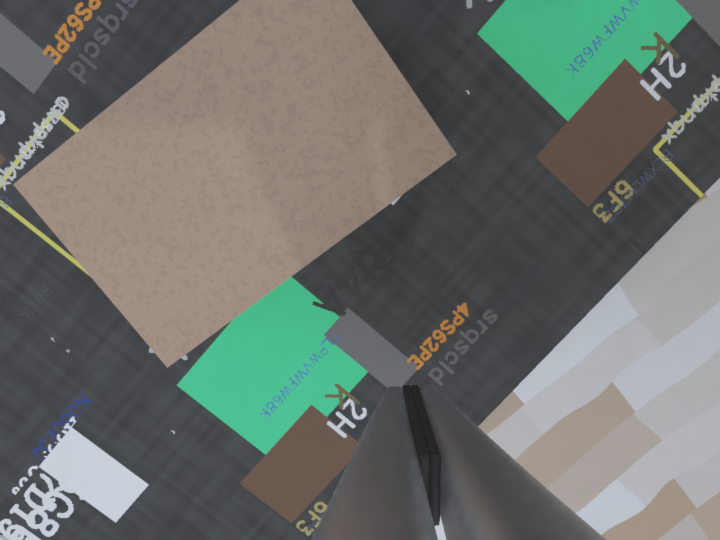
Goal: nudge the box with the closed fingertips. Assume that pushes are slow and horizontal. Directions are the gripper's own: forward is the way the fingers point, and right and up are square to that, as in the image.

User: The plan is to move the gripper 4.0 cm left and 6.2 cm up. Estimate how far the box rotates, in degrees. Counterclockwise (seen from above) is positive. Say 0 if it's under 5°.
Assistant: 0
